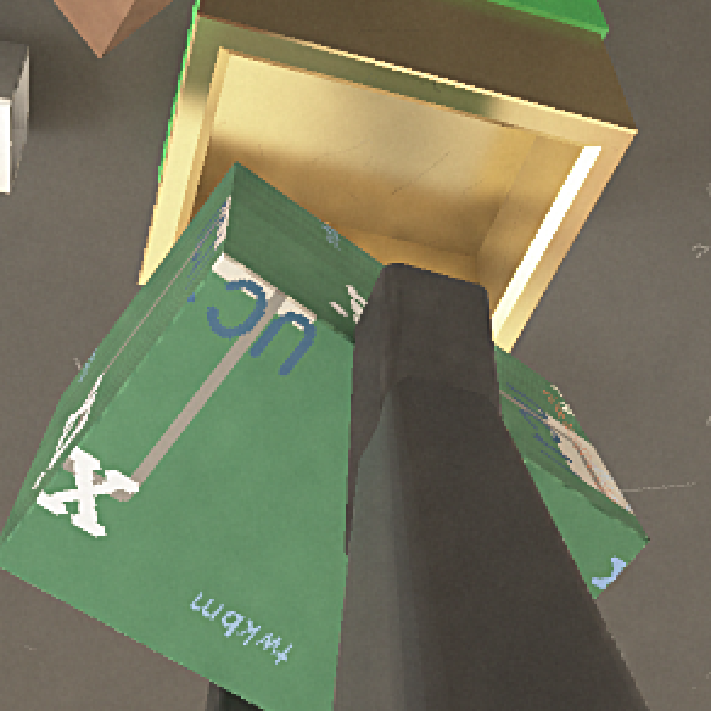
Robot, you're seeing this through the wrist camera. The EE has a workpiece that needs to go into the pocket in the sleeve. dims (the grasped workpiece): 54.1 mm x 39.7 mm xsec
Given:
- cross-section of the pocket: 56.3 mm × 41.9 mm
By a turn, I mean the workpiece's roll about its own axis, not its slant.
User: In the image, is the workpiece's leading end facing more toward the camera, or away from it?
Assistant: away
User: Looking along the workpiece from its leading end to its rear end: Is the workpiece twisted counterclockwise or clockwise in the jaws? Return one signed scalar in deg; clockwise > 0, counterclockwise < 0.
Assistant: -20
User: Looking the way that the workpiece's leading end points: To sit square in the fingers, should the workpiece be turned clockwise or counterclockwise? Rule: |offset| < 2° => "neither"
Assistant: counterclockwise
